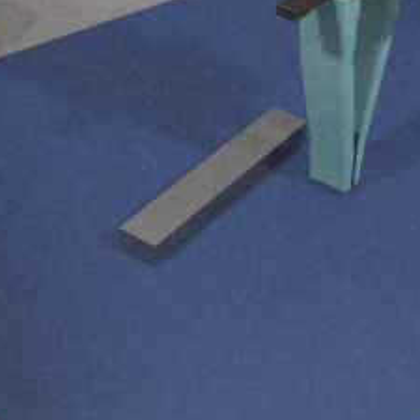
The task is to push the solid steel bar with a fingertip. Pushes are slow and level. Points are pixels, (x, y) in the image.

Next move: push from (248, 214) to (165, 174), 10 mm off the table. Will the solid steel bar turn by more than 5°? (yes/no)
yes
